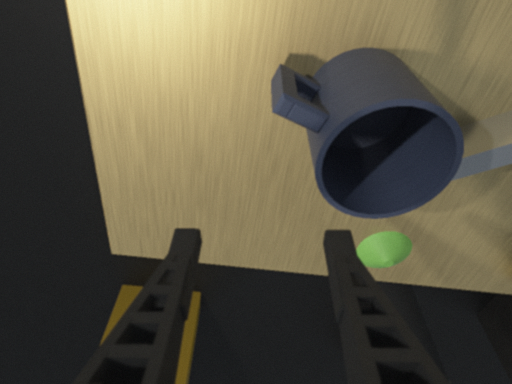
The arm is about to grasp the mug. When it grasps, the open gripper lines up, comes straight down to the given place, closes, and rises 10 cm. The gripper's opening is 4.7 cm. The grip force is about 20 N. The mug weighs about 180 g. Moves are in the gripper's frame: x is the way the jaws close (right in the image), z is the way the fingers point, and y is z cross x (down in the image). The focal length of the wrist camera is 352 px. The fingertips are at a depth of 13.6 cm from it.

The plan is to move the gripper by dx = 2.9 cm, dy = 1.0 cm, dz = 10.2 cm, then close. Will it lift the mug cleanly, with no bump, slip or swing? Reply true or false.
true

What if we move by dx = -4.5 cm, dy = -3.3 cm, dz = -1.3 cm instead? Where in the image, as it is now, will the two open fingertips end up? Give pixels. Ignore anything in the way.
(37, 189) and (191, 190)

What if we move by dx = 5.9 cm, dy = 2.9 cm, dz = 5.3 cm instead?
(325, 204) and (411, 205)

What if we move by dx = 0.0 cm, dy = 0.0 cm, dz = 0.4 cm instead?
(202, 228) and (322, 230)

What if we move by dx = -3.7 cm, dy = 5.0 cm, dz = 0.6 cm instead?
(139, 296) and (234, 297)
